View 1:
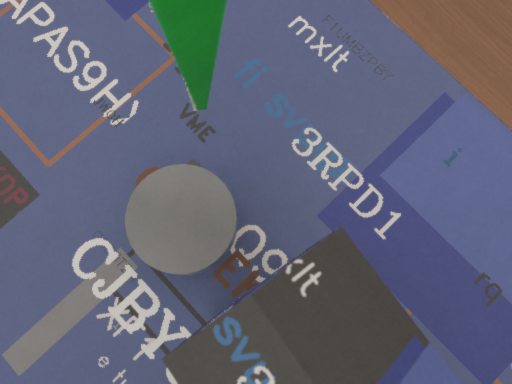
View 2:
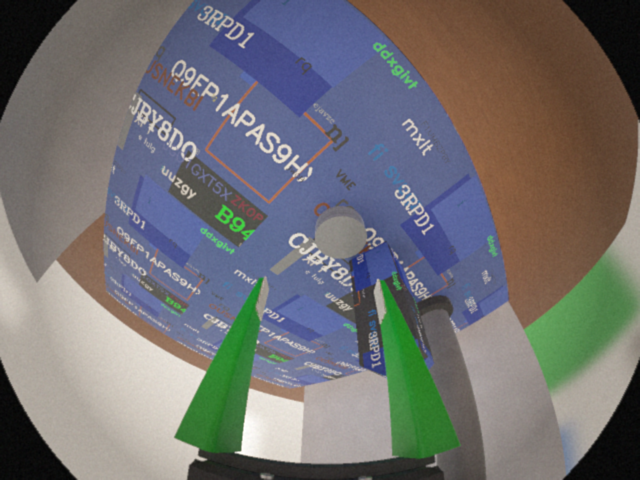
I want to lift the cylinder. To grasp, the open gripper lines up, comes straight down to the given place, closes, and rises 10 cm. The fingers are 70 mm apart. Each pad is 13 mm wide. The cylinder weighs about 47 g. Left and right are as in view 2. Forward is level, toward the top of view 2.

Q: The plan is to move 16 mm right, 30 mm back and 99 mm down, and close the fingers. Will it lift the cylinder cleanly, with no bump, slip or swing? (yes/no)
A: yes

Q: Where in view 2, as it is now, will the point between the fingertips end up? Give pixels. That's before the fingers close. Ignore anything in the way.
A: (337, 235)

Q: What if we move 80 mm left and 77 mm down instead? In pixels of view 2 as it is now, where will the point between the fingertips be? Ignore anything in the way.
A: (240, 221)

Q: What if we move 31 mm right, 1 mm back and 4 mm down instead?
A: (368, 281)

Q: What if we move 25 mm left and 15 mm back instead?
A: (286, 298)

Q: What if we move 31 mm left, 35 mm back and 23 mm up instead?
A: (276, 340)

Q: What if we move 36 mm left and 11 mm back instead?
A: (268, 293)

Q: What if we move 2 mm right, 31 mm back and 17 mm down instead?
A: (324, 295)

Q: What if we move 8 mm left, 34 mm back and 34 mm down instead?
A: (313, 281)

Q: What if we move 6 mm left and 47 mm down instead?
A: (315, 240)
